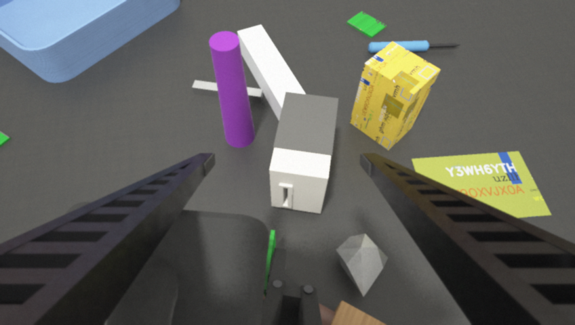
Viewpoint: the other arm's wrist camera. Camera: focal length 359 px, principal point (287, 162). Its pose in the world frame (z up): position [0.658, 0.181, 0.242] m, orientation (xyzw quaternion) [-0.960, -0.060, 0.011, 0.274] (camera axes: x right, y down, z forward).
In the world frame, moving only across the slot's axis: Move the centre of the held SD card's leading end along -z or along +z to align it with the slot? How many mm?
6 mm -z
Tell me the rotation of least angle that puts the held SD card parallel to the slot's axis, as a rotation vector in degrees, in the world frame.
[-2, 0, -2]
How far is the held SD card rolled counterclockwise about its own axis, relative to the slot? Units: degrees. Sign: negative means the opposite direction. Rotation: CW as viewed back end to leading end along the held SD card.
0
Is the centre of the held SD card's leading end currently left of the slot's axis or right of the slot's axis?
Left
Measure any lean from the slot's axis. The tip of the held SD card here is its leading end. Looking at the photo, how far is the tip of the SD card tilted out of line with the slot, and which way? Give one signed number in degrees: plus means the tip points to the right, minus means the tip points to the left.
-3°
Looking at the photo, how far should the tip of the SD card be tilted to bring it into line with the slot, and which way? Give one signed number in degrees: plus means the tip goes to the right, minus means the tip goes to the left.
3°
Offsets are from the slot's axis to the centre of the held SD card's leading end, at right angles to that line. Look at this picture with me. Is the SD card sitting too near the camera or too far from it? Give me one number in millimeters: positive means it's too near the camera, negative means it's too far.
+6 mm
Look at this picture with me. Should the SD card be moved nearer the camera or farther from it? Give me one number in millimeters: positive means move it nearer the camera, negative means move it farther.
-6 mm
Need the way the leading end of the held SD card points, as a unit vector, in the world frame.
[0.00, 1.00, 0.04]
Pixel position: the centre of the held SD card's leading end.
(273, 236)
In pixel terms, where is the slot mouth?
(285, 197)
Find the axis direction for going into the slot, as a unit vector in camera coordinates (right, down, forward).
[0.16, -0.84, 0.52]
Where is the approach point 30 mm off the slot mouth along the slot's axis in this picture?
(277, 242)
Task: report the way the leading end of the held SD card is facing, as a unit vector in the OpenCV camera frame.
[0.12, -0.86, 0.49]
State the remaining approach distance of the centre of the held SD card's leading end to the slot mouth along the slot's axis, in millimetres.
29 mm
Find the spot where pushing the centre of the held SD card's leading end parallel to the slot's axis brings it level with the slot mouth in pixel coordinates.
(281, 192)
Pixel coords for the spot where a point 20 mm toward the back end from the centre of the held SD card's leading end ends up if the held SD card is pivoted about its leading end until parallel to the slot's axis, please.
(267, 270)
